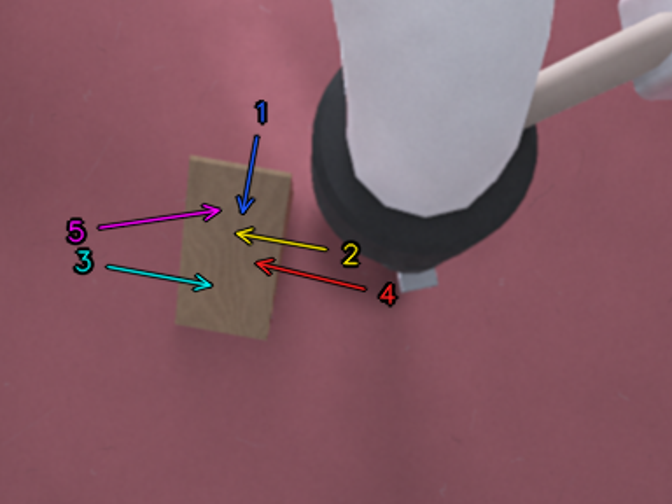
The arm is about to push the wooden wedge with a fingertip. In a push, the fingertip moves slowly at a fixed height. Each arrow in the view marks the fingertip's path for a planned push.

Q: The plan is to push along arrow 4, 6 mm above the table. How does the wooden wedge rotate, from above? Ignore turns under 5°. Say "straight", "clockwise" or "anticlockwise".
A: clockwise
